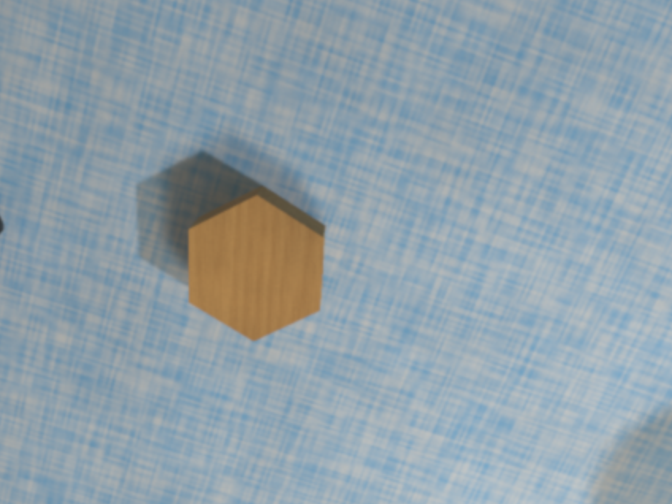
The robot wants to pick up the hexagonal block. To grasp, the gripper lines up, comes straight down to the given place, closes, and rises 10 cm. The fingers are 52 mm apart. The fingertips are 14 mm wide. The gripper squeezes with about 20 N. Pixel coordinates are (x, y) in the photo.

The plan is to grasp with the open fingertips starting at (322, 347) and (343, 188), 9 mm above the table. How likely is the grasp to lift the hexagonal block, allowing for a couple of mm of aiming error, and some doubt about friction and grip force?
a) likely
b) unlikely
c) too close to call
c
